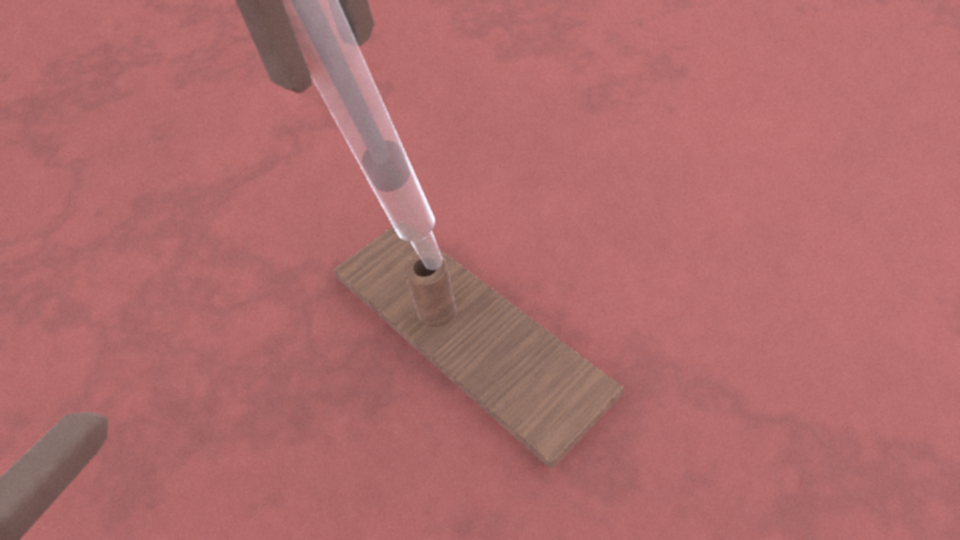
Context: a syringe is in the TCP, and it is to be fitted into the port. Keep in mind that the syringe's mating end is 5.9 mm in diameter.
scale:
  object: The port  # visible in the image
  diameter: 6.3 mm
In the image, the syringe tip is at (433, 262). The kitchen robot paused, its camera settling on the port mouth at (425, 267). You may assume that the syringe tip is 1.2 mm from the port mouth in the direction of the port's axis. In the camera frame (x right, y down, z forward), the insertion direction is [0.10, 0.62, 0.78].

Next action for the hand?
Tilt the syringe's upper end 7 deg right and 6 deg to the far side, pivoting on its lower end. Move the syringe 2.4 mm left. Then guide it straight in.
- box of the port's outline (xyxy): [413, 257, 437, 276]
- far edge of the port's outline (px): (423, 258)
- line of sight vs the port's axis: 40 deg
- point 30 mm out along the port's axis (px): (402, 181)
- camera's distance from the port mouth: 16.3 cm
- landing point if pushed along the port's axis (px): (434, 265)
